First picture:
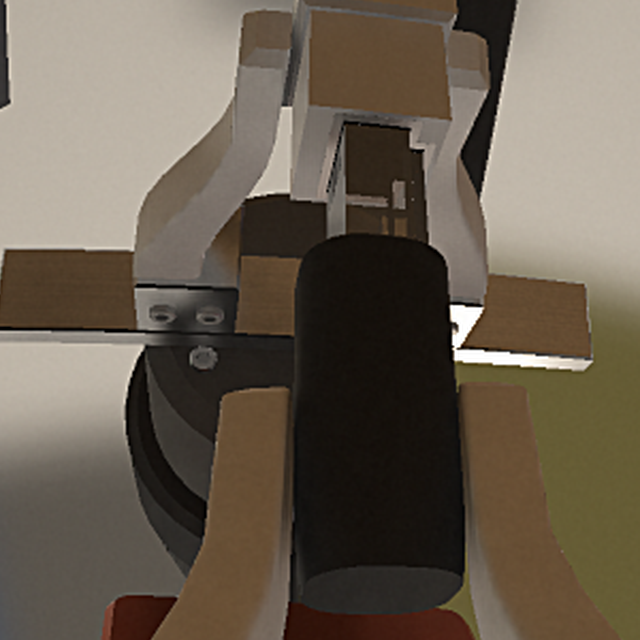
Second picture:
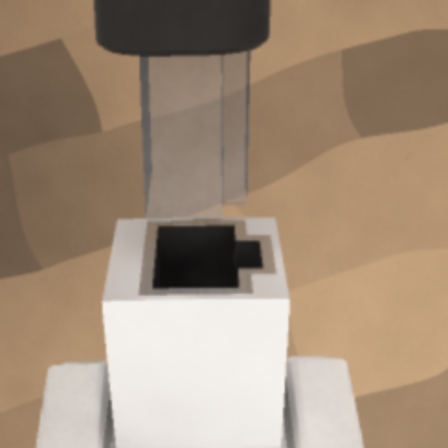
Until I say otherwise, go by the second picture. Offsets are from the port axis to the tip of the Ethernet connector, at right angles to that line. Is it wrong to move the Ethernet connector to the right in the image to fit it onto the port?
No

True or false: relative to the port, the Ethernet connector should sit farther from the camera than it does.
False

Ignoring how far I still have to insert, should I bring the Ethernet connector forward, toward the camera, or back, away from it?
I should bring it forward.

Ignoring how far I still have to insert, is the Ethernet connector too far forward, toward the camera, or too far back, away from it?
It's too far back.
